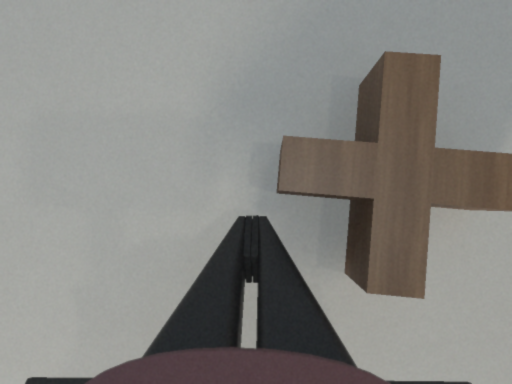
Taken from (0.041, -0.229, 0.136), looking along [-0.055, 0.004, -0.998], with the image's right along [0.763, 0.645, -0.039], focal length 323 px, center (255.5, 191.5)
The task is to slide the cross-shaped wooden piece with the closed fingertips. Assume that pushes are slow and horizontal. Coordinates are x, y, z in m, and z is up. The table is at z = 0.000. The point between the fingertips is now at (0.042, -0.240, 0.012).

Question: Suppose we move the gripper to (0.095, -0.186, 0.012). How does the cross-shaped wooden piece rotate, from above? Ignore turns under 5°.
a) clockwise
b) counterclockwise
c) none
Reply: b

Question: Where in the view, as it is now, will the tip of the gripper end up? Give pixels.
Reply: (453, 211)
